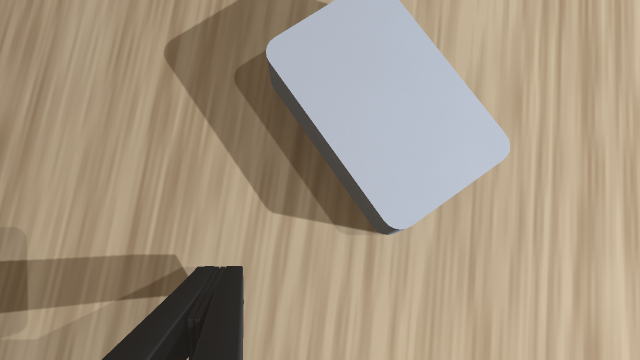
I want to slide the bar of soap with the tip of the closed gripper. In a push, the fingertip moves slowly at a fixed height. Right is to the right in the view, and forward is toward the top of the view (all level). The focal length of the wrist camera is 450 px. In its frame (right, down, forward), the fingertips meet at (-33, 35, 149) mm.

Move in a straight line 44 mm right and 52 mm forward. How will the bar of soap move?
It slides along with almost no turn.

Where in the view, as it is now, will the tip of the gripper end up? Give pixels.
(351, 136)
